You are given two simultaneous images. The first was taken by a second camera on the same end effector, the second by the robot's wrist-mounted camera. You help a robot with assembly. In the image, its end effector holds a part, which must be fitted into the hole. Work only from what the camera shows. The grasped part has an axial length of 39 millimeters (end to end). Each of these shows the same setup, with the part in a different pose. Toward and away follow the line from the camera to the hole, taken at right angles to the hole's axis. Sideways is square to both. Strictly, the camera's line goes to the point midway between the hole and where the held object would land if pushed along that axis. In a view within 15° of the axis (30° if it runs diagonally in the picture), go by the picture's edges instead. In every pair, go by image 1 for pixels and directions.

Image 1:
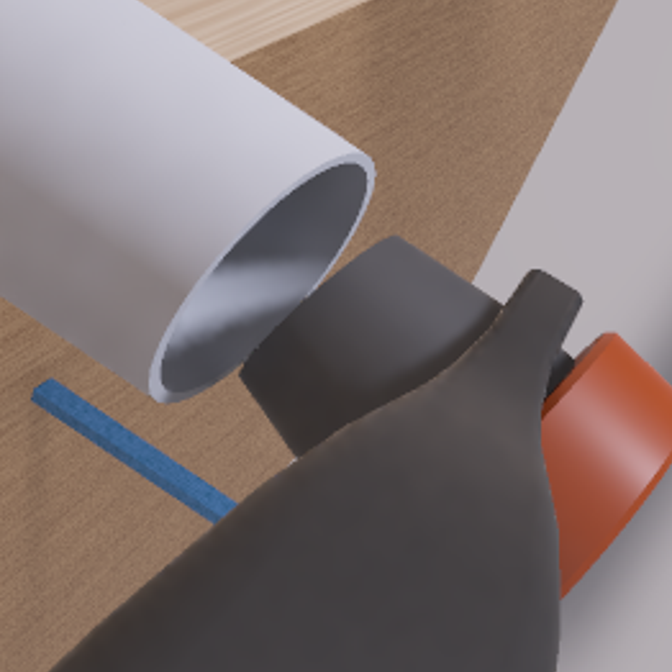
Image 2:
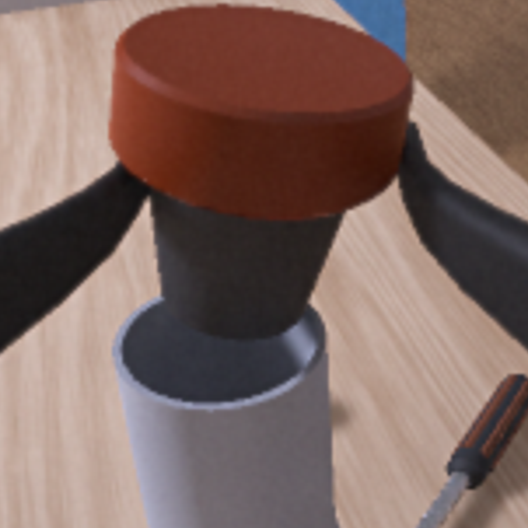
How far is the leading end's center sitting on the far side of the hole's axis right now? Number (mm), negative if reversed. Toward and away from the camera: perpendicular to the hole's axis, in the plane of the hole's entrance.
+4.8
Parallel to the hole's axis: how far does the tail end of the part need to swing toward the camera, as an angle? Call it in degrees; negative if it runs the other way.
+6
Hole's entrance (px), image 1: [272, 275]

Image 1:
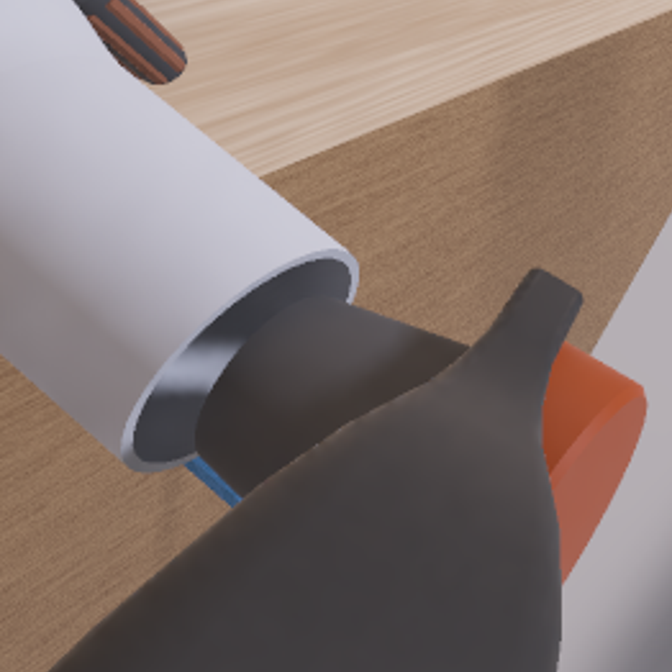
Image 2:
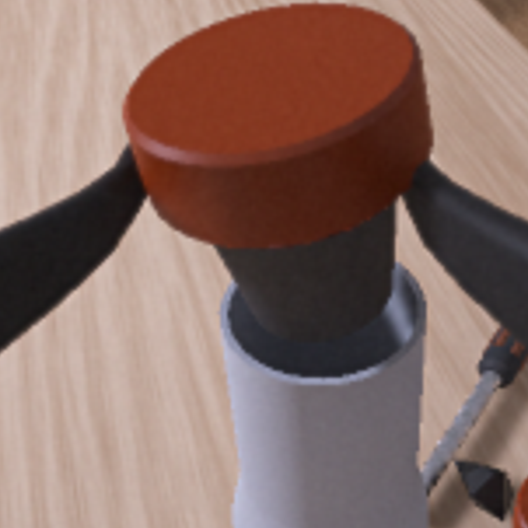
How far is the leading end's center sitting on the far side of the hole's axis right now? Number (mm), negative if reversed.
0.0
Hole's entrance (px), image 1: [251, 358]

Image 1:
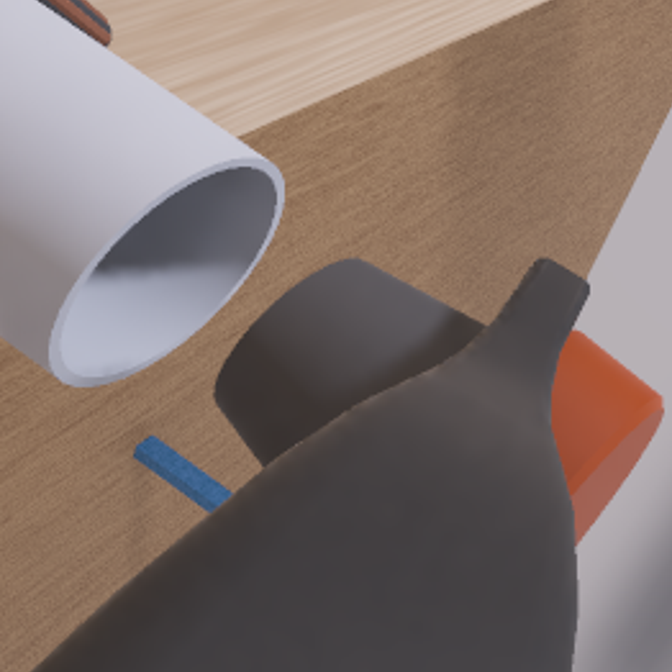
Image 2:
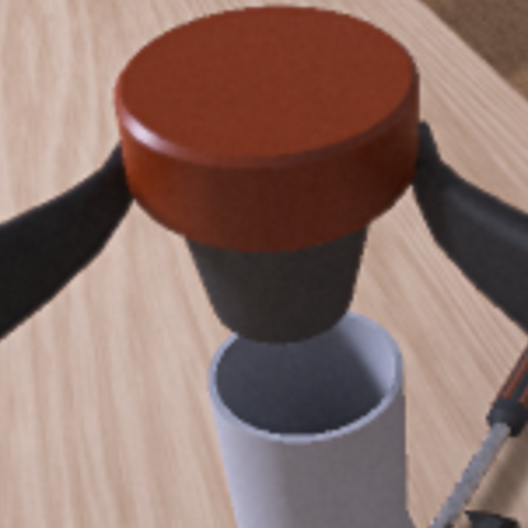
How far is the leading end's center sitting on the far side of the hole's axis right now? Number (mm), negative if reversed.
-1.0
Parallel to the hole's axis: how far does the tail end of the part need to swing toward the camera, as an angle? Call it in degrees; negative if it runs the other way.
-1
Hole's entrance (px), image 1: [178, 270]

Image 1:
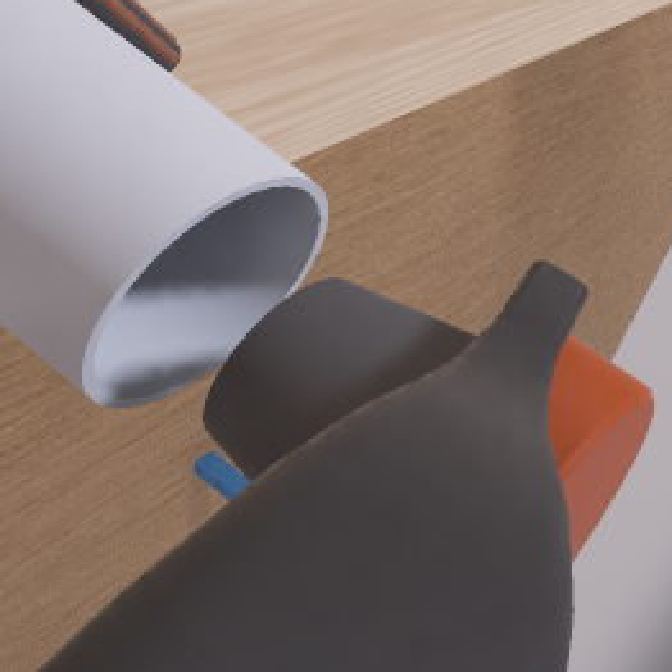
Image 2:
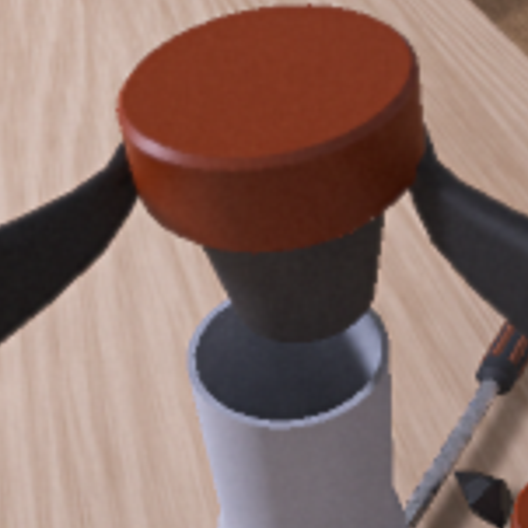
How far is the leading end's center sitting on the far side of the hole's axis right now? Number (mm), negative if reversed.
+4.3
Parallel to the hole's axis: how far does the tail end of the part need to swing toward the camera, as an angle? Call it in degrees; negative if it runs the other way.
-2
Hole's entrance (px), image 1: [217, 291]

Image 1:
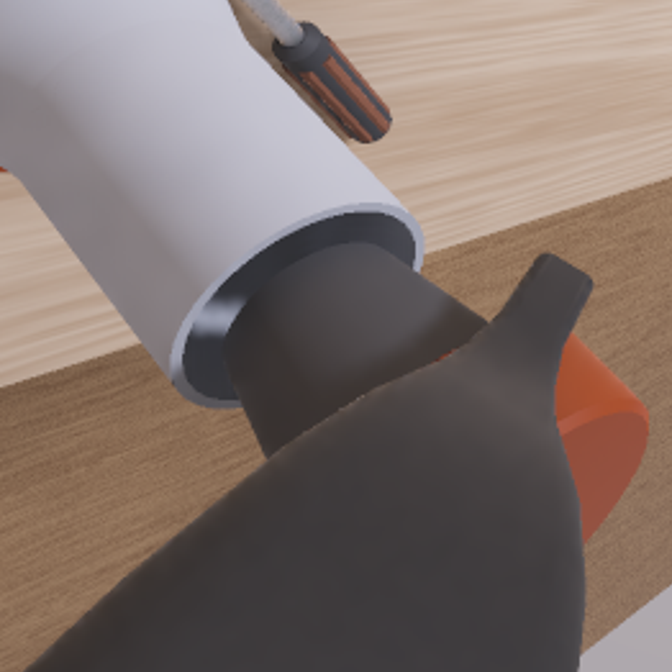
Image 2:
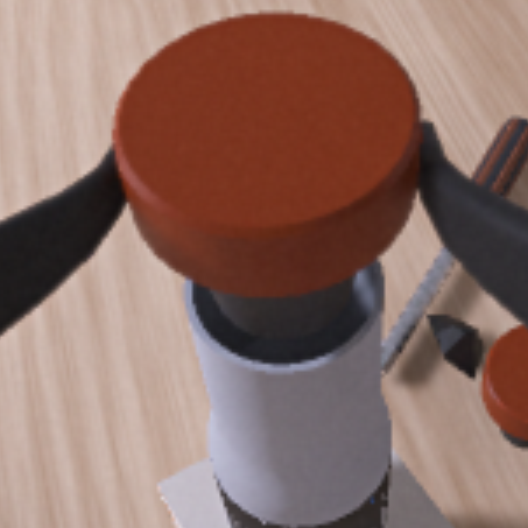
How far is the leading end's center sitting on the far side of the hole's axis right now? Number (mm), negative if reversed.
-0.1
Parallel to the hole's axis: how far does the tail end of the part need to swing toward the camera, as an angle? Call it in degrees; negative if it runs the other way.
0
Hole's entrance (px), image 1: [308, 306]
